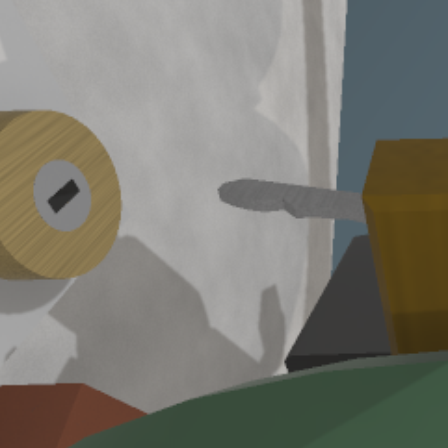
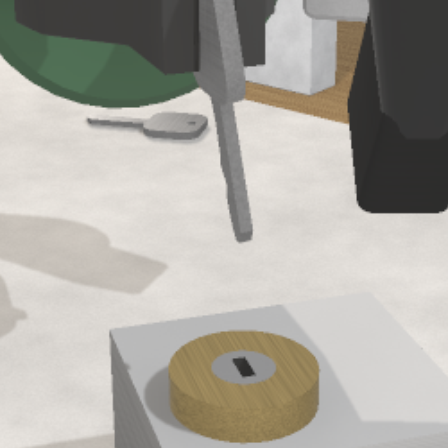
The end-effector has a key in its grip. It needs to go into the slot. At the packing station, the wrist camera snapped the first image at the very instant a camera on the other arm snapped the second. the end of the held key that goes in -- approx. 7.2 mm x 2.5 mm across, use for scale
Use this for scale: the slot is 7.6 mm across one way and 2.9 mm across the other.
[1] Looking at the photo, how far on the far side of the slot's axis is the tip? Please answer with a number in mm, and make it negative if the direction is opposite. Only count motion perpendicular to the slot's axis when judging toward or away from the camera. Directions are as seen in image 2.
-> 0.0
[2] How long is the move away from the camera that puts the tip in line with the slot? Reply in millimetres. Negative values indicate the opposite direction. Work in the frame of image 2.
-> 0.0
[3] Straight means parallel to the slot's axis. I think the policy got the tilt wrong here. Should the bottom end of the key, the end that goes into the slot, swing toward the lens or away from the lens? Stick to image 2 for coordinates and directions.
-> away
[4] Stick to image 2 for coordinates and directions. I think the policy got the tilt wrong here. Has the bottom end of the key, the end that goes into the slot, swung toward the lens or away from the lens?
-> toward
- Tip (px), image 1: (221, 192)
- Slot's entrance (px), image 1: (64, 195)
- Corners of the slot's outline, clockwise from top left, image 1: (46, 200), (72, 178), (80, 191), (55, 214)
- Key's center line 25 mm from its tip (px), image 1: (356, 209)
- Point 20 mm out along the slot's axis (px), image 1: (174, 193)
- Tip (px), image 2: (243, 239)
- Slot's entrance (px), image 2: (243, 367)
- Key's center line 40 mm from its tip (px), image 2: (211, 41)
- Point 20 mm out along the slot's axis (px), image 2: (243, 279)
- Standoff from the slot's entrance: 28.7 mm
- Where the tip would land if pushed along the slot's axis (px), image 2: (243, 367)
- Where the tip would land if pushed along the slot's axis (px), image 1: (64, 195)
